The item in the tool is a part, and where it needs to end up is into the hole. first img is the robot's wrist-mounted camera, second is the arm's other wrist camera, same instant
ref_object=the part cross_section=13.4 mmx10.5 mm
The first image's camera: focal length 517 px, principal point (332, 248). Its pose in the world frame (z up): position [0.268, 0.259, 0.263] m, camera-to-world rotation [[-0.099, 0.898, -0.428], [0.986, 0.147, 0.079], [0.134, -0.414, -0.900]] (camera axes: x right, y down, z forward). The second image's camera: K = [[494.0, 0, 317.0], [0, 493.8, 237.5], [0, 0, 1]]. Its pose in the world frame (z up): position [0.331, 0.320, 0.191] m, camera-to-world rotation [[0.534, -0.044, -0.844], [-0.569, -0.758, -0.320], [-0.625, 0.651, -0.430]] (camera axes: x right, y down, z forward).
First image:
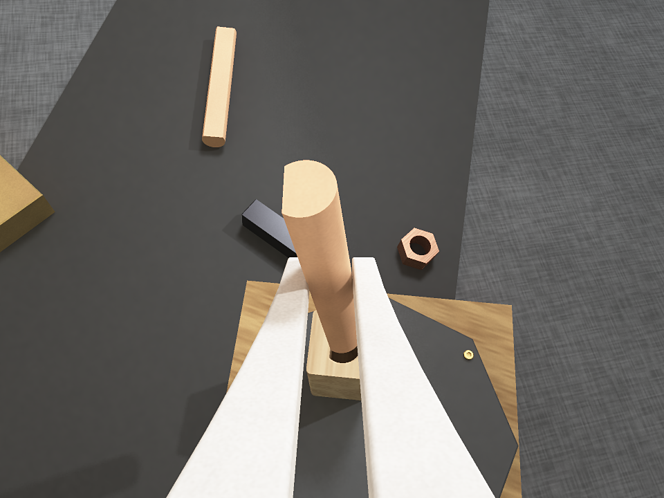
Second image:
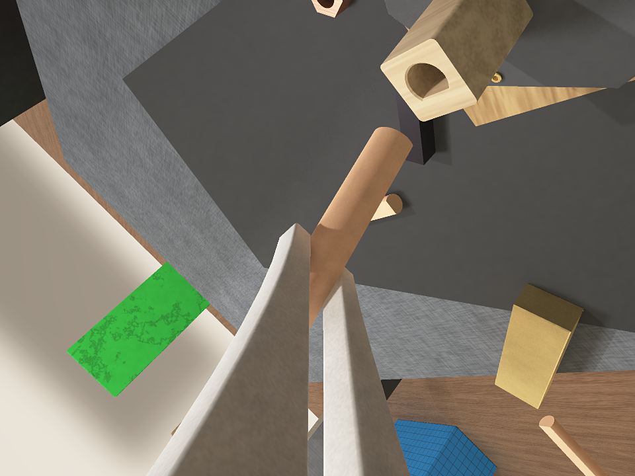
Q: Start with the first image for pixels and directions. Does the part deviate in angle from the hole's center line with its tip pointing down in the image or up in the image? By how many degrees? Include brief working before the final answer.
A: Tip at (341, 333)
50 mm back along its center line: (324, 270)
If it were straight, that would be at (345, 278)
The difference has a component of 8.4 px up in the image
At about 3.63 px/mm, that's 8.4 / 3.63 = 2.3 mm
Its back end leans asin(2.3 / 50) = 3° that way, so its tip points down in the image
=> down, 3°
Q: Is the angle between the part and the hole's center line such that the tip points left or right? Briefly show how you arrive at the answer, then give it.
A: Tip at (341, 333)
50 mm back along its center line: (324, 270)
If it were straight, that would be at (345, 278)
The difference has a component of 20.2 px left
At about 3.93 px/mm, that's 20.2 / 3.93 = 5.1 mm
Its back end leans asin(5.1 / 50) = 6° that way, so its tip points right
=> right
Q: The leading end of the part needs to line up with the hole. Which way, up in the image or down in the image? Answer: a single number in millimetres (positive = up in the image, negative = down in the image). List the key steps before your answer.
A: Tip at (341, 333), hole at (342, 343)
Gap along the axis ≈ 30.3 mm
Pushed straight in, it lands at (340, 355)
Its miss has a component of 11.9 px down in the image
Scale that way ≈ 2.49 px/mm
Offset = 11.9 / 2.49 = 4.8 mm
=> 4.8
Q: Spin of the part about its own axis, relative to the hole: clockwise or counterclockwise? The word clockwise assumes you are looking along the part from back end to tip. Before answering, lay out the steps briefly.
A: Across its tip, its midline runs from (326, 334) to (357, 333)
Matched to the hole, that would run from (326, 332) to (357, 334)
So it's rolled about 6° counterclockwise
=> counterclockwise
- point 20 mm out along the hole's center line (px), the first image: (343, 329)
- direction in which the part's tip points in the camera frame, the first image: [0.10, 0.47, 0.88]
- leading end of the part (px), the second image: (393, 142)
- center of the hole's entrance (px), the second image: (426, 83)
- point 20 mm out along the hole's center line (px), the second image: (398, 123)
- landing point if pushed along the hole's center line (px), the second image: (438, 80)
